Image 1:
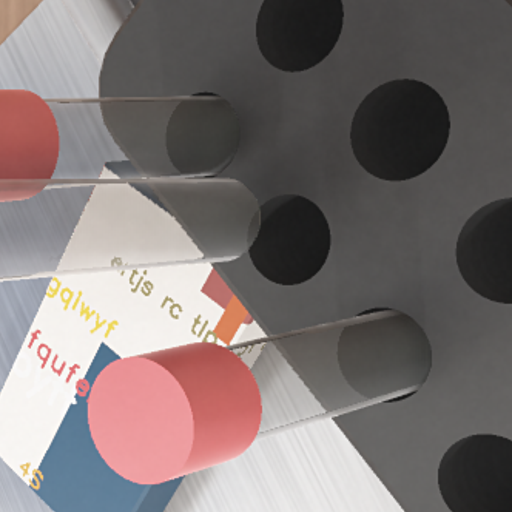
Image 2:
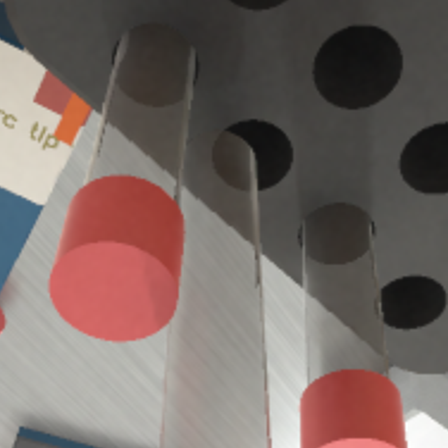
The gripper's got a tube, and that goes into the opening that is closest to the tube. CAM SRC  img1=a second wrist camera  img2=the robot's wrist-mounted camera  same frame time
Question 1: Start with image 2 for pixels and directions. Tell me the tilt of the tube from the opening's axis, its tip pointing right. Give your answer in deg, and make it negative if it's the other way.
-2
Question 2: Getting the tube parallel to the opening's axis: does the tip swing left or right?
Right
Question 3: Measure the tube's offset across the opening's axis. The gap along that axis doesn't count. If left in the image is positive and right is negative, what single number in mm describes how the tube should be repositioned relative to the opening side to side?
-4.5 mm
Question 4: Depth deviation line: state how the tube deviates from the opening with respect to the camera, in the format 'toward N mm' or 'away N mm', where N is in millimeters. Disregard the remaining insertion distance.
toward 2.5 mm
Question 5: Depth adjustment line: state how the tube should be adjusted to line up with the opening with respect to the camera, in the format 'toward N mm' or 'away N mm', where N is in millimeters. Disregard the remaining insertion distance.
away 2.5 mm
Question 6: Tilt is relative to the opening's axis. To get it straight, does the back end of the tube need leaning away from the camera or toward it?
Away from the camera
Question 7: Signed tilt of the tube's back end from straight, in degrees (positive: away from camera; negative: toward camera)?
-3°
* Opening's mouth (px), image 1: (287, 240)
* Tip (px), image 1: (226, 219)
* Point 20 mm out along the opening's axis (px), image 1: (183, 255)
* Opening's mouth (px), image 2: (252, 156)
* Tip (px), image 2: (216, 162)
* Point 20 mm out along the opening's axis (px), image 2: (249, 250)
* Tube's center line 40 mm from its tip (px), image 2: (215, 379)
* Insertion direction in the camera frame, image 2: [0.07, -0.74, 0.67]
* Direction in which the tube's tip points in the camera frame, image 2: [0.03, -0.71, 0.70]
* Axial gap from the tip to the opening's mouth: 5.8 mm
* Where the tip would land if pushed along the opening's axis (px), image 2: (218, 138)
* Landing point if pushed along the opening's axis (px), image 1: (254, 216)
